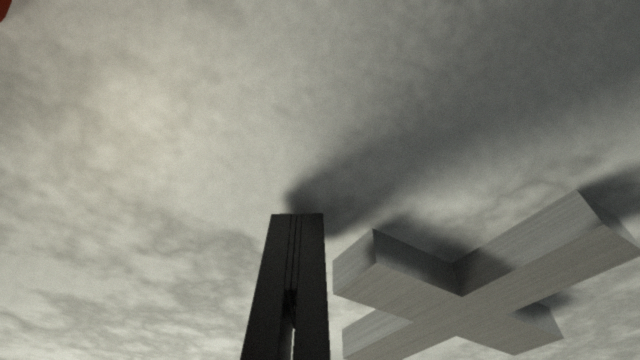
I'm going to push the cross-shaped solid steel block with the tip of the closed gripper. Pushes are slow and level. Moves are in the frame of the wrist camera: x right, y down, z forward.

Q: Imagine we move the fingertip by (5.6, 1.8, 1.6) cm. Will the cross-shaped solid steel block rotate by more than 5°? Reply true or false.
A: true
